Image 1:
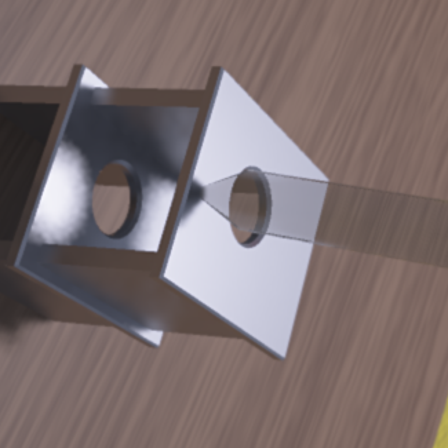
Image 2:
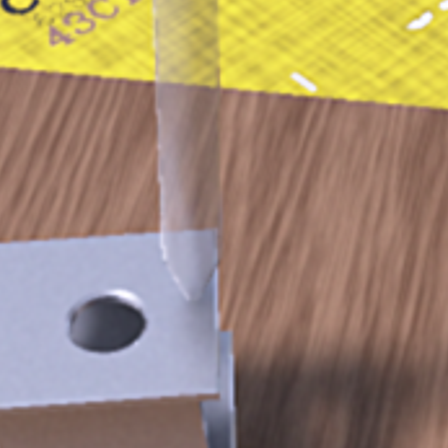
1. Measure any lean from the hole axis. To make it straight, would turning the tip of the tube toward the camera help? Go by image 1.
Yes
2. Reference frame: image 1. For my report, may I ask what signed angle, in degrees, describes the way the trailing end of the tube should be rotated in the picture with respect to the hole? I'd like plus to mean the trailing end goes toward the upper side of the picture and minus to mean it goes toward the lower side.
+5°
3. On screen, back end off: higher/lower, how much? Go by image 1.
Lower, 5°
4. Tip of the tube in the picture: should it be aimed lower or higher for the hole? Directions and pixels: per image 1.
lower
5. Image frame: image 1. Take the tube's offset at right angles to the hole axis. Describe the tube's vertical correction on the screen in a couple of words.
Move it down
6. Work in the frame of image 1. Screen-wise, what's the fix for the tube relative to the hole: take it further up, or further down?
Take it further down on the screen.
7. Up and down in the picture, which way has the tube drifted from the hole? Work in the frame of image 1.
Up
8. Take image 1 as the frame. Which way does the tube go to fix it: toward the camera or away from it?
Away from the camera, 13.3 mm.
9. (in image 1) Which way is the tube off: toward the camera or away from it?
Toward the camera, 13.3 mm.
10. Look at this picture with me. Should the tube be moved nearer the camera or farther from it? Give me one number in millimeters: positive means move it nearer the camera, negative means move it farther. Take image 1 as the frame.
-13.3 mm
